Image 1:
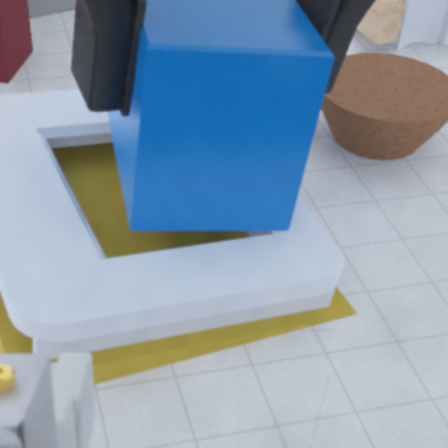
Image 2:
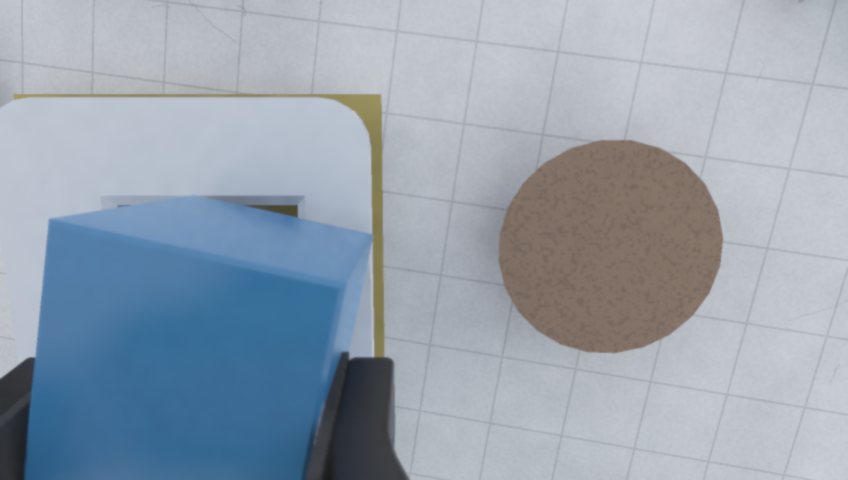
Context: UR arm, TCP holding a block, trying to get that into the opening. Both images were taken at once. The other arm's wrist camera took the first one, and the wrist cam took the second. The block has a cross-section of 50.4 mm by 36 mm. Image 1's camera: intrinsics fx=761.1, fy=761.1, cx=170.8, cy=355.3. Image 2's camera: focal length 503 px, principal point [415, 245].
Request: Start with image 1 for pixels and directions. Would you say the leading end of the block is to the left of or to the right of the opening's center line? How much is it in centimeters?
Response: right, 1.0 cm
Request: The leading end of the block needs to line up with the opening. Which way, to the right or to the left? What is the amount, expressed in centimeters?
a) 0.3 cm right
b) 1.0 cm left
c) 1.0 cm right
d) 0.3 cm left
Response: b
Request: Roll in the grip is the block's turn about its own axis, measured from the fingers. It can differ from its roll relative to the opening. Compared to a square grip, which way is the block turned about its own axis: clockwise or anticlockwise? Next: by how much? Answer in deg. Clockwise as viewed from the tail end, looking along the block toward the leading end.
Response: clockwise, 12°
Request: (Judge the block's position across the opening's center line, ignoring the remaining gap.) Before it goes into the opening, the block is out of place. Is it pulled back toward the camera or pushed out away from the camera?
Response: Pushed out
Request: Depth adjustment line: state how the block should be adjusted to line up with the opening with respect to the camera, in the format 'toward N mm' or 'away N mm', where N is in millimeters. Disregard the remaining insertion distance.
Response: toward 4 mm
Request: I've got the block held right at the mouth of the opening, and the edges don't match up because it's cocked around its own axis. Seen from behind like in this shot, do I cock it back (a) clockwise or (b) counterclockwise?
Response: b
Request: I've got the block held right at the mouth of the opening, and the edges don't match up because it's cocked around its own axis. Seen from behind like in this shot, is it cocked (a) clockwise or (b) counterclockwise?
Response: a
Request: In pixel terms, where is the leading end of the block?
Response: [191, 171]
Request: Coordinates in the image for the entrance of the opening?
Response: [147, 178]
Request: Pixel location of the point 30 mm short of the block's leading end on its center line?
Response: [208, 50]
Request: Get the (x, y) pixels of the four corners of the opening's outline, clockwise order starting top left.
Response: [45, 131], [179, 119], [261, 229], [107, 252]
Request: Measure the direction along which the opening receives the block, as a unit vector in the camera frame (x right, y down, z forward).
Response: [-0.11, 0.70, 0.70]
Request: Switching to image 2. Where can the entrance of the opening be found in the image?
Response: [212, 328]
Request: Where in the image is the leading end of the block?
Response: [264, 332]
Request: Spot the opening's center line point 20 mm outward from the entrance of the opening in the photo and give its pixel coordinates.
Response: [165, 367]
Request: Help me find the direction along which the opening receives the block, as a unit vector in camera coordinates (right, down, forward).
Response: [0.00, -0.17, 0.98]
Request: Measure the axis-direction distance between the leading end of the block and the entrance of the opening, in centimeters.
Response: 0.1 cm
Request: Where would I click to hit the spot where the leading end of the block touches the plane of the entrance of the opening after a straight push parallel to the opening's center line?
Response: [265, 331]
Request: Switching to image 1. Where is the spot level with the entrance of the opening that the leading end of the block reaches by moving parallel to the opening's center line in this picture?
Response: [190, 174]
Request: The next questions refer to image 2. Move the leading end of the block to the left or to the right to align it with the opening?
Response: left
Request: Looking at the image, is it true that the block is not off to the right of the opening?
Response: No
